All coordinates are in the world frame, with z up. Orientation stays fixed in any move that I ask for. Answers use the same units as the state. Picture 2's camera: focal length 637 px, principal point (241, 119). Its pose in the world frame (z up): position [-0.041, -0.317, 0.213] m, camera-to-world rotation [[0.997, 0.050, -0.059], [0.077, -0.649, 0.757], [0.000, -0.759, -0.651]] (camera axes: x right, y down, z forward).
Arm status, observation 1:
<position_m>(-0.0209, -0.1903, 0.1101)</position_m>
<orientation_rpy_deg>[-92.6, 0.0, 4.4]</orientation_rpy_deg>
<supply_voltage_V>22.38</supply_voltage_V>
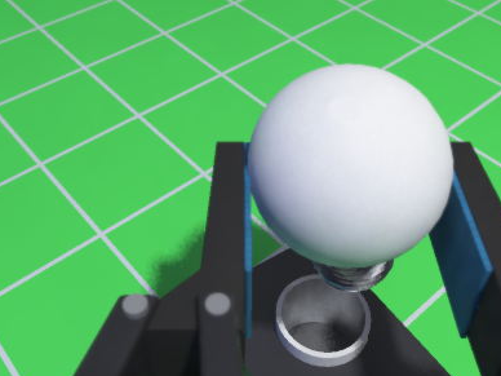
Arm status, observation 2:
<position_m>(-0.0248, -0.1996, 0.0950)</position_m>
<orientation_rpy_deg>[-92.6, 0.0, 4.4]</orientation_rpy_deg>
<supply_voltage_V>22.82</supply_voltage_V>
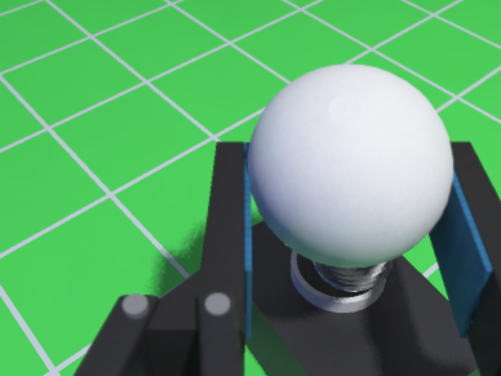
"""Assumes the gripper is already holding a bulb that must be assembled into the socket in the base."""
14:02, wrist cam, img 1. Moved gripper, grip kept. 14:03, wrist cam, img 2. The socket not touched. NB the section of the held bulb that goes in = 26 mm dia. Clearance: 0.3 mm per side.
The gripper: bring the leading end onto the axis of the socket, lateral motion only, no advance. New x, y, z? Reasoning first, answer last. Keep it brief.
Now at (-0.0248, -0.1996, 0.0950)
Move by (-0.0037, -0.0006, 0.0000)
x: -0.0248 - 0.0037 = -0.0285
y: -0.1996 - 0.0006 = -0.2002
z: 0.0950 + 0.0000 = 0.0950
=> (-0.0285, -0.2002, 0.0950)
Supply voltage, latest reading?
22.82 V
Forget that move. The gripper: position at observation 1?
(-0.0209, -0.1903, 0.1101)
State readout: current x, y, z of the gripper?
(-0.0248, -0.1996, 0.0950)
